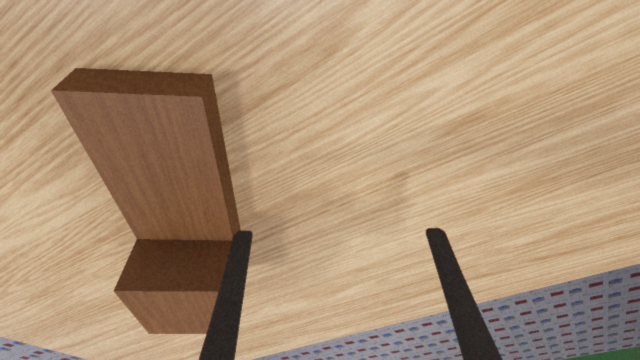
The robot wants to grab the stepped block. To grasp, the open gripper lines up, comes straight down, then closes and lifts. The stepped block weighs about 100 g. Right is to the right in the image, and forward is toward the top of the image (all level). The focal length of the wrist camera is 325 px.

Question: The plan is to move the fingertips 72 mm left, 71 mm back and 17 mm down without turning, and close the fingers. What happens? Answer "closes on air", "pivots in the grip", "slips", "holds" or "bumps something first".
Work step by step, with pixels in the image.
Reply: Open fingertips: (147, 284) and (264, 282)
Their height above the table: 23 mm
Way in: clear.
The fingers overlap it by 21 mm from their tips.
Width at the pads: 48 mm
Once gripped, the pads press on it head-on.
Weight: about 100 g
Center of mass: (185, 241), 33 mm horizontally from the middle of where it's gripped
The pads can hold that.
Answer: holds
